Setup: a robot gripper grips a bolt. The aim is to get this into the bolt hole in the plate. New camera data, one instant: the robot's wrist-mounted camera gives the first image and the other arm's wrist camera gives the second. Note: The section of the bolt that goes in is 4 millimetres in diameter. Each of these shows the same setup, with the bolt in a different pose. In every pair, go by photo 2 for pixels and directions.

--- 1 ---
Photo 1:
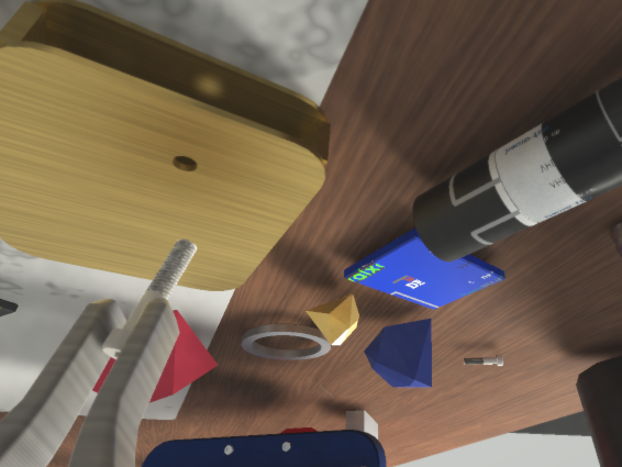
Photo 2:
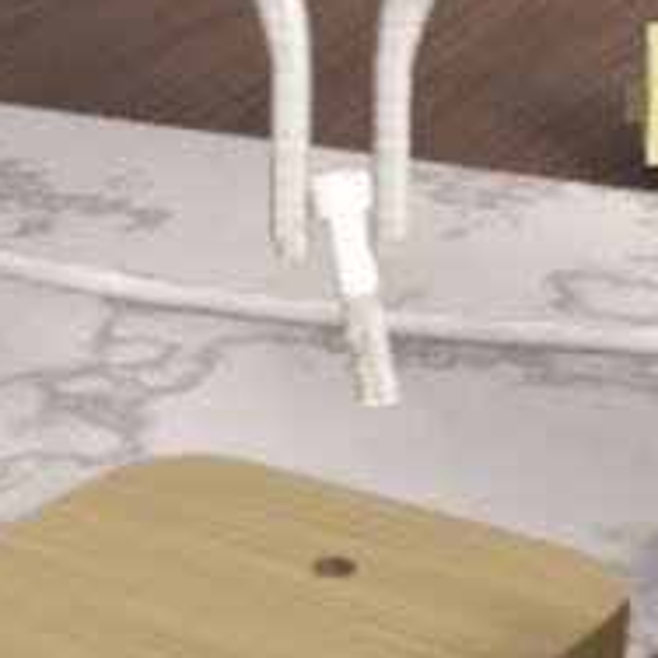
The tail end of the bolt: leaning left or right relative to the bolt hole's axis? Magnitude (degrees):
Left, 11 degrees

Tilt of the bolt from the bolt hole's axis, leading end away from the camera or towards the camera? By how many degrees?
Towards, 7 degrees

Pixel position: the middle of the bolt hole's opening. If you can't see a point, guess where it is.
(332, 567)

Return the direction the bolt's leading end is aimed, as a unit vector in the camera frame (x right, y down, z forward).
[0.21, 0.91, 0.35]

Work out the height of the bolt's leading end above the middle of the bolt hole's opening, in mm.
19.2 mm

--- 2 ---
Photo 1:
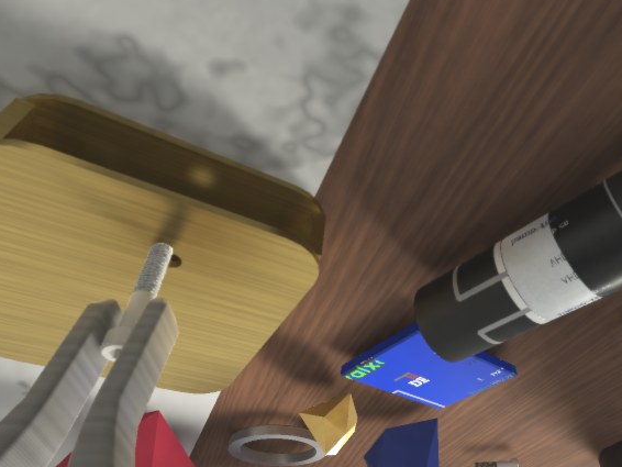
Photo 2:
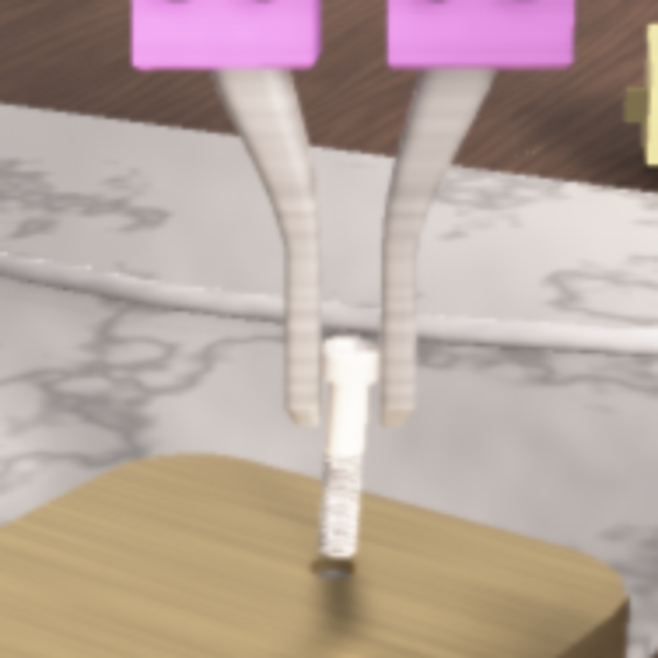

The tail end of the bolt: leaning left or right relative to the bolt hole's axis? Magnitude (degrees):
Right, 4 degrees

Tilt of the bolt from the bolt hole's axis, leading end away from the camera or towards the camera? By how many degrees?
Towards, 2 degrees

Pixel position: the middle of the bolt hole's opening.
(332, 567)

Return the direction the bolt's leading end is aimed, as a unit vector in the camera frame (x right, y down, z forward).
[-0.04, 0.89, 0.45]

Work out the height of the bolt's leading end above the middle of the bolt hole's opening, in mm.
0.3 mm

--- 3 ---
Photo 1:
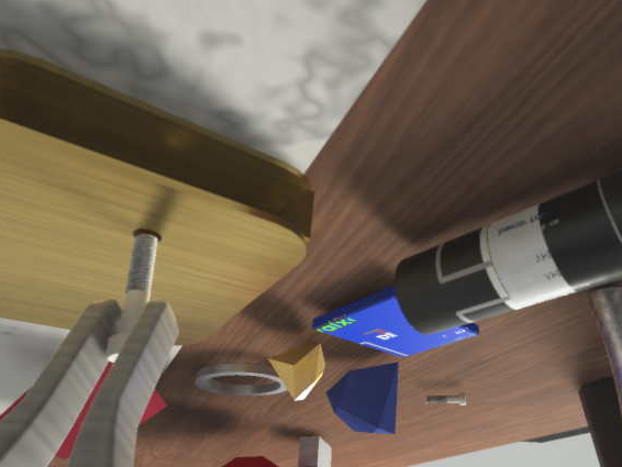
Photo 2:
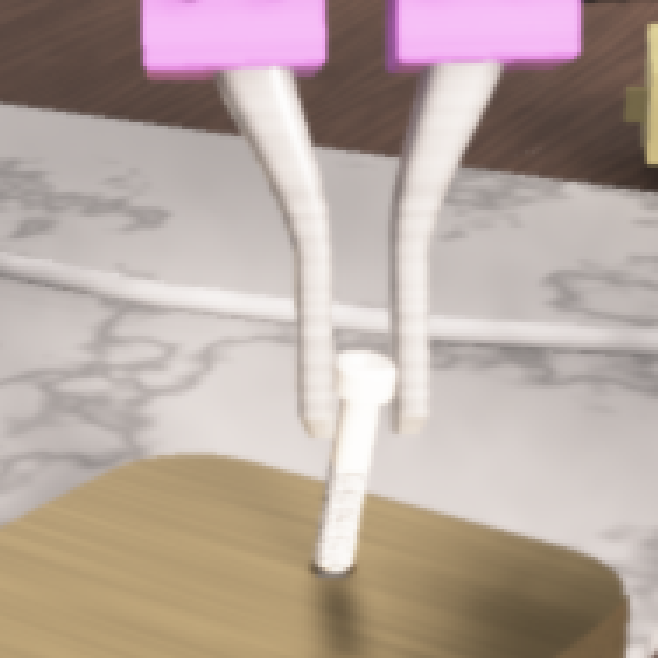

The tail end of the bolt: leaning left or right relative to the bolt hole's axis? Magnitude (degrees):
Right, 9 degrees

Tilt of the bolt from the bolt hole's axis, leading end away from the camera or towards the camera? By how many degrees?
Away, 1 degree

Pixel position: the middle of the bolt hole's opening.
(332, 567)

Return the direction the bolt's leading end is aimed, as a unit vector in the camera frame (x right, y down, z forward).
[-0.13, 0.86, 0.49]

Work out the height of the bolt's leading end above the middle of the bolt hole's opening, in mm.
0.7 mm

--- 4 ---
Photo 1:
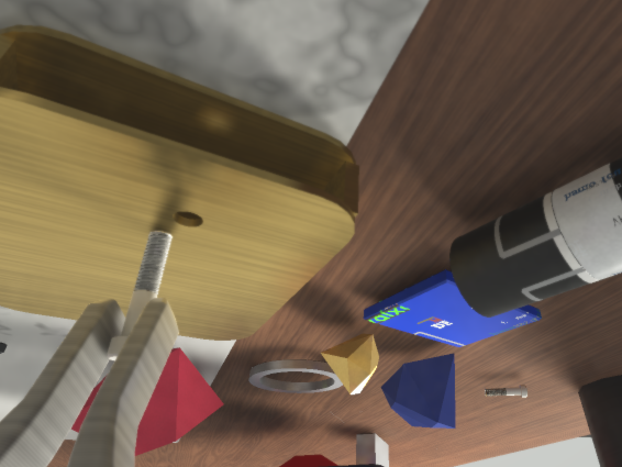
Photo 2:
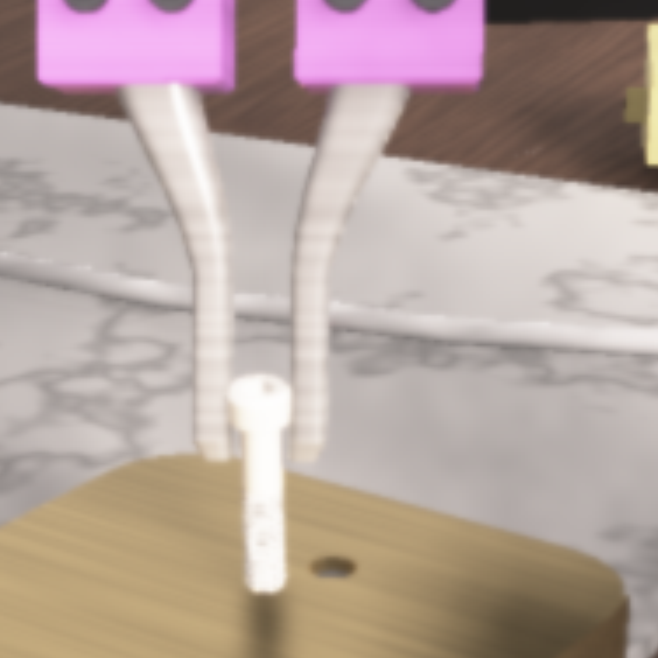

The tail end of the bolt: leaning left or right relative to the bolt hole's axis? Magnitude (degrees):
Left, 1 degree

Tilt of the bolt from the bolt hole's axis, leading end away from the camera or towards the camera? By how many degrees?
Away, 6 degrees

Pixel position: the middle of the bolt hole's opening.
(332, 567)

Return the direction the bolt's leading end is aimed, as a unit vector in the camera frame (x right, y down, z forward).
[0.05, 0.82, 0.57]

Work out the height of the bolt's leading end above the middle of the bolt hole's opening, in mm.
0.4 mm

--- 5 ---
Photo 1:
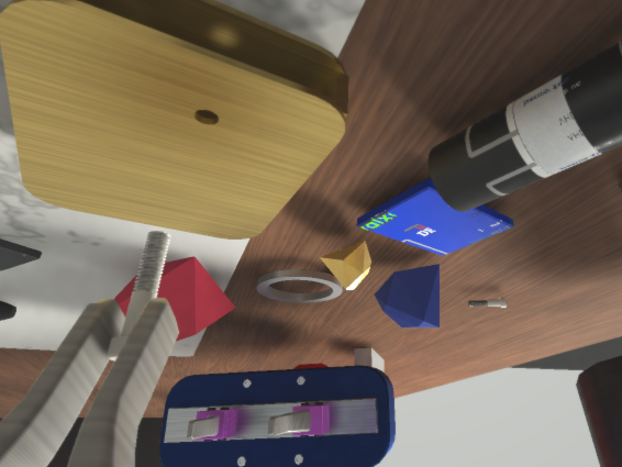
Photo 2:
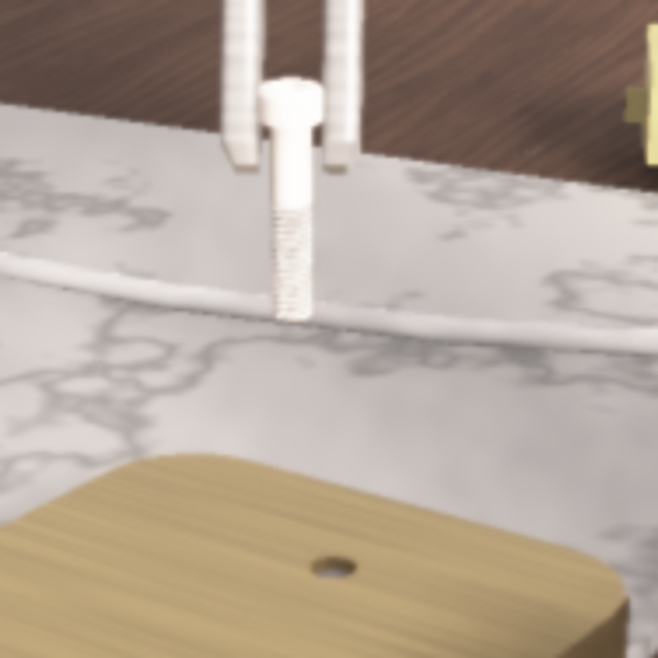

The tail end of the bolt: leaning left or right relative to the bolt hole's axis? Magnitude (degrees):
0 degrees

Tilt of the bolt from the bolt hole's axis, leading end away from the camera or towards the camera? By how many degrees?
0 degrees

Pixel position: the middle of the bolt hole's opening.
(332, 567)

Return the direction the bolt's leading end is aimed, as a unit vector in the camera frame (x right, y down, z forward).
[0.02, 0.88, 0.48]

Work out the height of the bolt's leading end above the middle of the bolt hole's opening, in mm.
27.5 mm

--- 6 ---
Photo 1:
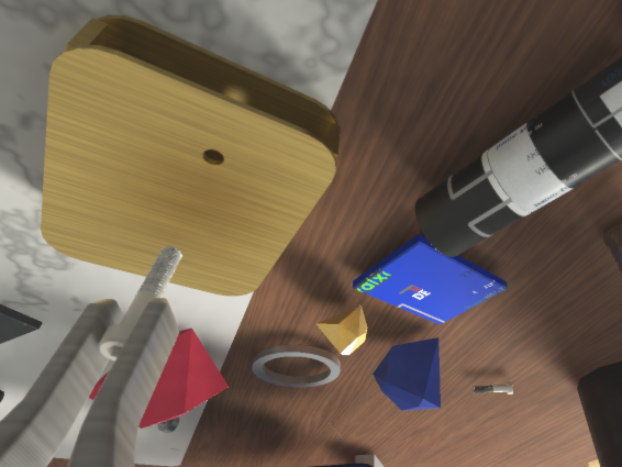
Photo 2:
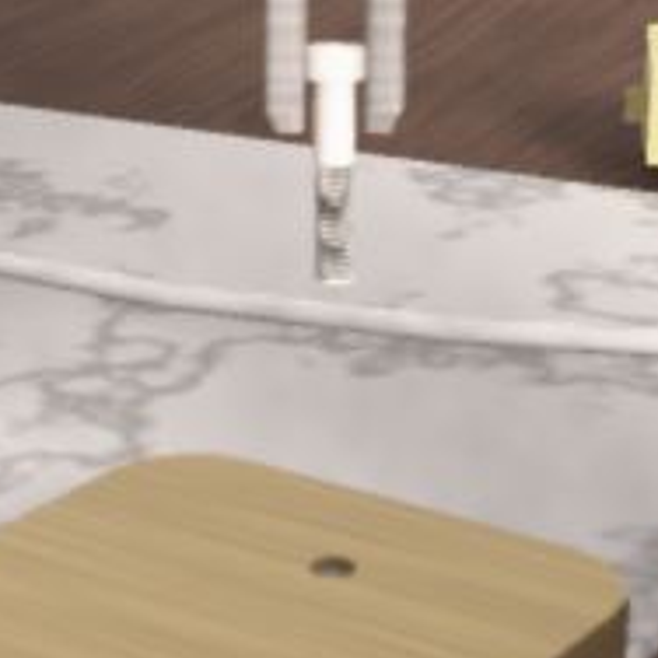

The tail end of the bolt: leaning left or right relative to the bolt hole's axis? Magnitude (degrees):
0 degrees

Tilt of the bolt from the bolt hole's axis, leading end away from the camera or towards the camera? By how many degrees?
Towards, 10 degrees

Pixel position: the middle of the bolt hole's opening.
(332, 567)

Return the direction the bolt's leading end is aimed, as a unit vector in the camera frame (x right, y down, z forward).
[0.01, 0.95, 0.32]

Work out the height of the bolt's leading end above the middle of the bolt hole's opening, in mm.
30.2 mm
